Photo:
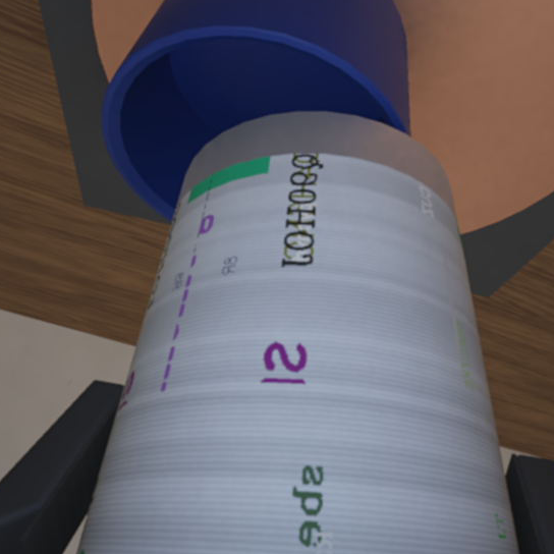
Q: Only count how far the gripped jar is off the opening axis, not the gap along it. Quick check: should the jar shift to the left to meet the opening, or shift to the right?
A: It should shift to the left.
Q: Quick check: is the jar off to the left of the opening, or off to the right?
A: It's off to the right.
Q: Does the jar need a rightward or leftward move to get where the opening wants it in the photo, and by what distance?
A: Leftward, 17 mm
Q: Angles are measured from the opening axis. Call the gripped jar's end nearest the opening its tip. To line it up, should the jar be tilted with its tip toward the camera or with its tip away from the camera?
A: Tilt it 2° with its tip away from the camera.
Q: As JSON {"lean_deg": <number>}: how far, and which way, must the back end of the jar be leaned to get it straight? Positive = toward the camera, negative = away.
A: {"lean_deg": 2}
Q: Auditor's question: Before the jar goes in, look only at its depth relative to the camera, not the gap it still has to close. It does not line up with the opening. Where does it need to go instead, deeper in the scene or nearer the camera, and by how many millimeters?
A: Nearer the camera, 6 mm
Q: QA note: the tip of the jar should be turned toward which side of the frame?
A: Right
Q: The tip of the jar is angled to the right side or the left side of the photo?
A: It is angled to the left side.
